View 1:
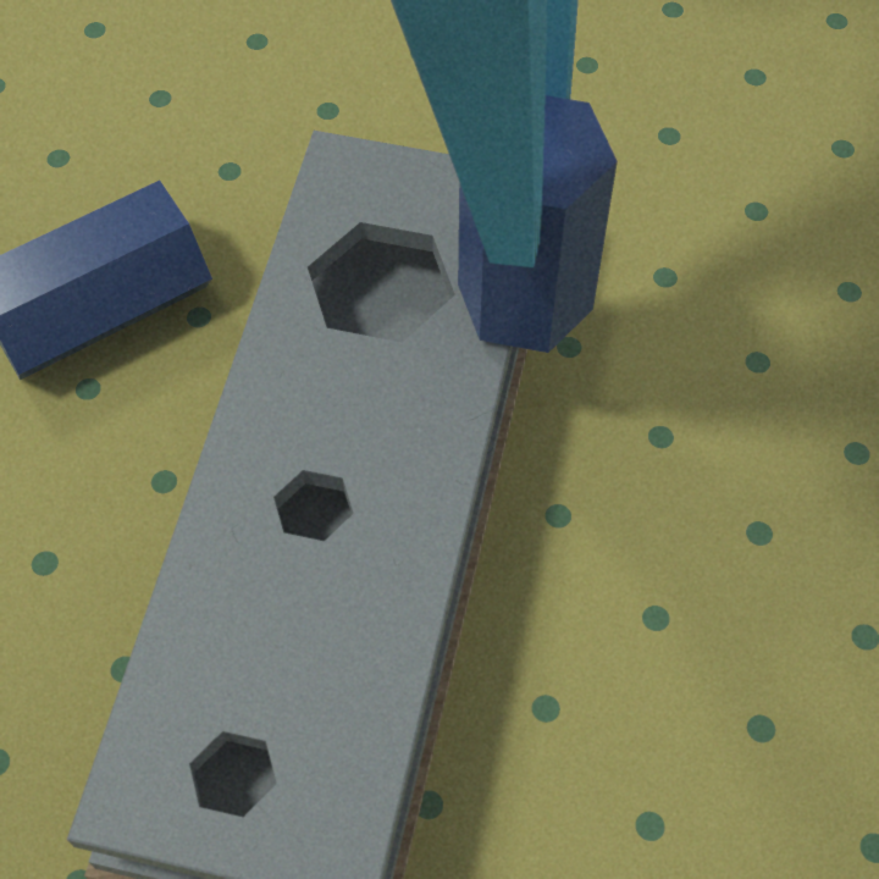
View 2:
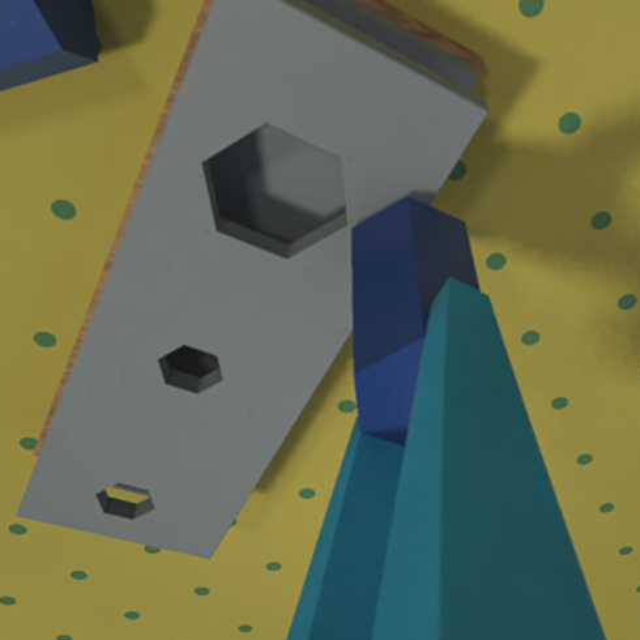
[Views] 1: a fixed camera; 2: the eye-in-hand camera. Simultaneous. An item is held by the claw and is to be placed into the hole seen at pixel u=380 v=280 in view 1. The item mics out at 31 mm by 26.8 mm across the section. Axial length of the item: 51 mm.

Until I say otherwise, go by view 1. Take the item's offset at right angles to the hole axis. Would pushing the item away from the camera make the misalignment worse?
No
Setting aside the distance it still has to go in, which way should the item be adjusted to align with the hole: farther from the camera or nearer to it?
Farther
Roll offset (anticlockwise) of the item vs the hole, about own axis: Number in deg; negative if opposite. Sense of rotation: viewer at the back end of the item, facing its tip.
1
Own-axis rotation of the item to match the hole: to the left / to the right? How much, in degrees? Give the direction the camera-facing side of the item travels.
left, 1 deg
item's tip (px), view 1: (525, 297)
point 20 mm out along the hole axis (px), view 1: (377, 227)
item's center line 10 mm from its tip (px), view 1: (527, 271)
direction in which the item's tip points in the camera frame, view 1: [0.00, 0.48, 0.88]
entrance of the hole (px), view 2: (277, 195)
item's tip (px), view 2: (409, 252)
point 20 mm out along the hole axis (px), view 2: (271, 243)
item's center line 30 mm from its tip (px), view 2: (418, 330)
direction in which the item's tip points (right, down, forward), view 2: [-0.12, -0.65, 0.75]
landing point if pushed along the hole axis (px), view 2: (409, 247)
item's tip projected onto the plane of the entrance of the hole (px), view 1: (524, 303)
